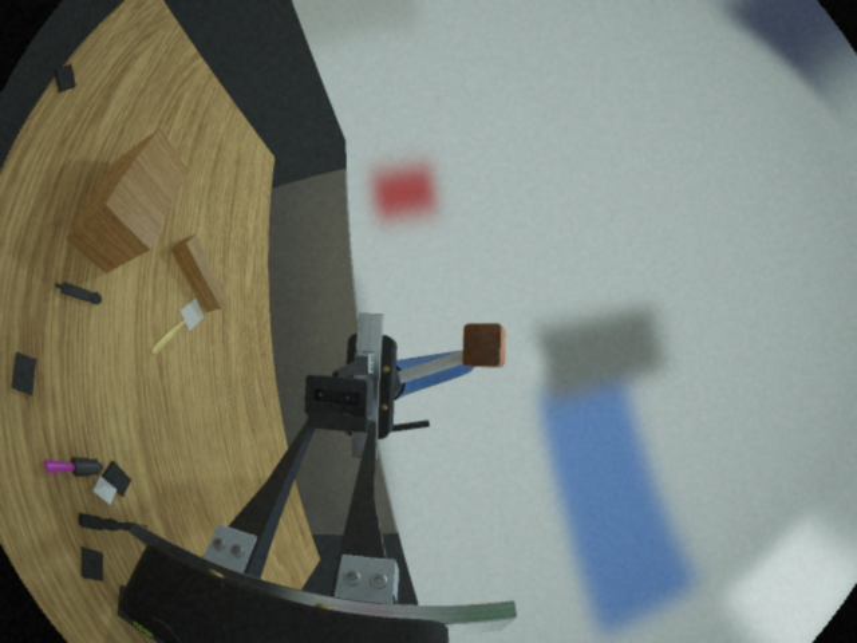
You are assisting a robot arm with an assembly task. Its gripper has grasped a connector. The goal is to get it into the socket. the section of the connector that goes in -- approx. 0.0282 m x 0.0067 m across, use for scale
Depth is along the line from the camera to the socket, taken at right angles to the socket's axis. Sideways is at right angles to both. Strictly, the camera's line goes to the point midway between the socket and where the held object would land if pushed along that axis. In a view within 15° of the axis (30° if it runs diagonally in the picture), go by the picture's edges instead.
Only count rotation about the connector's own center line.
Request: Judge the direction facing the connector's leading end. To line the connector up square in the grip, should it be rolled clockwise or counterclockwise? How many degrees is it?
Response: 1° clockwise
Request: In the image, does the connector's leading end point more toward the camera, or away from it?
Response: Away
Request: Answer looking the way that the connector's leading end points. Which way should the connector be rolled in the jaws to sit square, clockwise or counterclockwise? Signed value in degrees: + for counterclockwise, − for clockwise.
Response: 1
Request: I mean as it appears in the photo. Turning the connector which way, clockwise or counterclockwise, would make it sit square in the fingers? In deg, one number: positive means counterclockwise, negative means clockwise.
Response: 1
